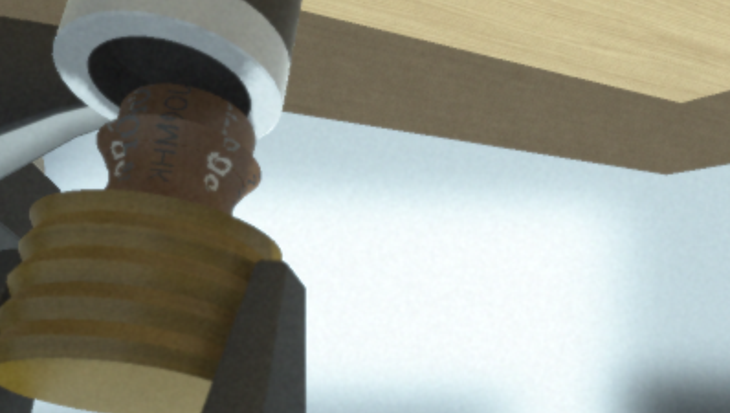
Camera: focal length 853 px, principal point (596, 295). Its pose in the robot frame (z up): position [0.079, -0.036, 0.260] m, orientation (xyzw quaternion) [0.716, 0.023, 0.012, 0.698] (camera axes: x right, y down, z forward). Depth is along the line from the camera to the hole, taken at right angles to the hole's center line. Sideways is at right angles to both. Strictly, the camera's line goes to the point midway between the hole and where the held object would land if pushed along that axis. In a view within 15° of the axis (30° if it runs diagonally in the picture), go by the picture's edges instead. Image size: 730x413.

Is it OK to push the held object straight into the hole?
Not yet. Move the held object 3.5 mm left and 6.7 mm towards the camera. Then push it straight in.

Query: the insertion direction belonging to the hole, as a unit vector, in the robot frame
[0.00, -0.41, -0.91]

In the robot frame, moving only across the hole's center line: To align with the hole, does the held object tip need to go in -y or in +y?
+y

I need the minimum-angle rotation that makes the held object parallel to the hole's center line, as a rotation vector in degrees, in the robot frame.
[0, 1, 0]

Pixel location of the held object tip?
(191, 121)

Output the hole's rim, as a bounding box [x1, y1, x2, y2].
[87, 36, 251, 132]

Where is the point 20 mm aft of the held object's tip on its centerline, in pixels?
(162, 237)

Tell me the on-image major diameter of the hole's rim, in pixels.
170

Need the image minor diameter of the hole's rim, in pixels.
86

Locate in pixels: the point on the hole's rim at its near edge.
(182, 43)

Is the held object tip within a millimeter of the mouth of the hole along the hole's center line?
yes

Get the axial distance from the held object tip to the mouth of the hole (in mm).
0.2

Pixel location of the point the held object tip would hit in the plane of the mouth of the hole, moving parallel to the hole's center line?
(191, 120)

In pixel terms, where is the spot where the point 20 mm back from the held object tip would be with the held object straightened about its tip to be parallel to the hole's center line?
(163, 236)
